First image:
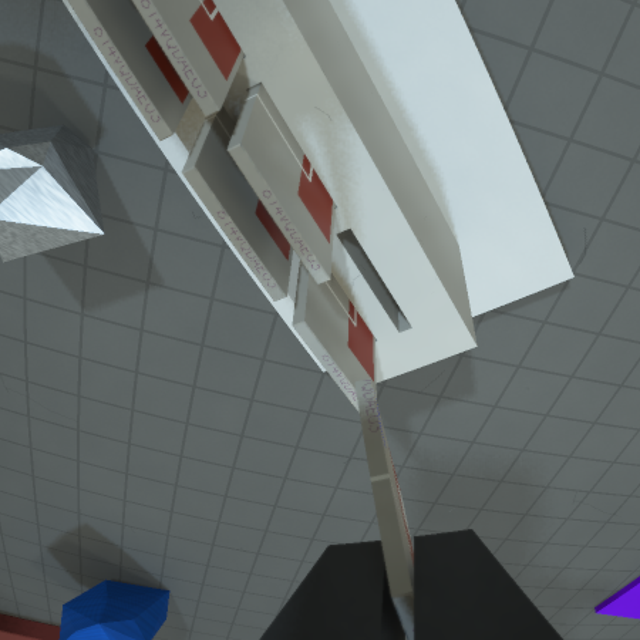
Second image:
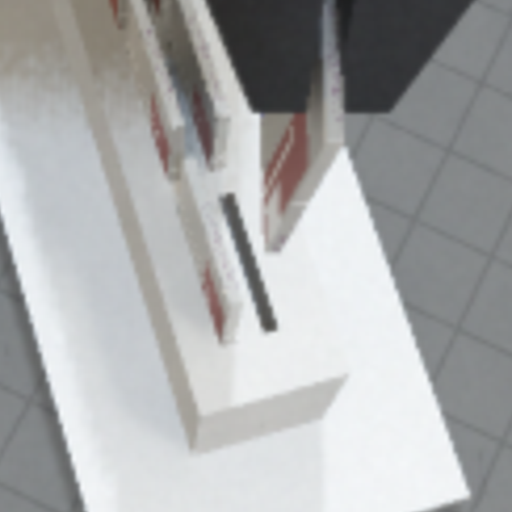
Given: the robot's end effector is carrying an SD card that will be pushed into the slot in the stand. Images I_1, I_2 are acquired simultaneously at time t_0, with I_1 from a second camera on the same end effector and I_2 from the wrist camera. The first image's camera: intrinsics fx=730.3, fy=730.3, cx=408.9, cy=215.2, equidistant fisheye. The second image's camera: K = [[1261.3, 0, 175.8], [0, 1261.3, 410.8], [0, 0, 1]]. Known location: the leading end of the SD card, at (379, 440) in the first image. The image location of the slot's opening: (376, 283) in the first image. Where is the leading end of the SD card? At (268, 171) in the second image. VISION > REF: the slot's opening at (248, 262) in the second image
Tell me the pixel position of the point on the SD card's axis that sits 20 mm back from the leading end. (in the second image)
(304, 97)

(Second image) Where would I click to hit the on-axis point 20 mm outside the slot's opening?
(259, 215)

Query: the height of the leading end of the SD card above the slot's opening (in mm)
35.2 mm

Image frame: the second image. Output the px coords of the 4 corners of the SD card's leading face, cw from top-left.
(258, 91), (273, 92), (279, 255), (263, 254)

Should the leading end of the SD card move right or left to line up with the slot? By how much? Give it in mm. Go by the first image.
Right, 0.1 mm

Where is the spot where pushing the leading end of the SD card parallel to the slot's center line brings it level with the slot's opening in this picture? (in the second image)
(247, 261)

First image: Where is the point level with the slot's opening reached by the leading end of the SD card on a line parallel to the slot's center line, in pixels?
(375, 283)

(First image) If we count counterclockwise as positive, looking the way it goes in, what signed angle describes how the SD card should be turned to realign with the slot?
16°

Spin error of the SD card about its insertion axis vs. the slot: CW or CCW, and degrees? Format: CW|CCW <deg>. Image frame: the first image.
CW 16

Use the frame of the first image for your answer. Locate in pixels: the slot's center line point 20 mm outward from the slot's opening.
(377, 364)

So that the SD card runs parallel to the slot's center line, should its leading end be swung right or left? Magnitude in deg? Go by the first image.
Right, 7°

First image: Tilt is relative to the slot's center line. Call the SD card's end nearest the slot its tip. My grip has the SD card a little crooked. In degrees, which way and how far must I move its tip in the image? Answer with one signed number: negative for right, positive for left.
-7°

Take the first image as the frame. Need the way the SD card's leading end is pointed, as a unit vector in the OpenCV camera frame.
[-0.16, -0.49, 0.86]

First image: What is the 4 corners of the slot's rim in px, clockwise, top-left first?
(336, 234), (350, 228), (412, 327), (399, 332)

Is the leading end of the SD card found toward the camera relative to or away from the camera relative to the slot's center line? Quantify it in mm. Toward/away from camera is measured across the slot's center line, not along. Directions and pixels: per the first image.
Toward, 0.1 mm

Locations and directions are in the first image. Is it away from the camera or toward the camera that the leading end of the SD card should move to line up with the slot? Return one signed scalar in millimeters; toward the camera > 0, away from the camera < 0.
-0.1

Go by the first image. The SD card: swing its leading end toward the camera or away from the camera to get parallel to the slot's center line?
Toward

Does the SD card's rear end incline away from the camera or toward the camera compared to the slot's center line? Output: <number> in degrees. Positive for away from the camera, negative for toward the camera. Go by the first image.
-3

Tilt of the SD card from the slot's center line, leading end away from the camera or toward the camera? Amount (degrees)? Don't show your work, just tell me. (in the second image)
Toward, 4°
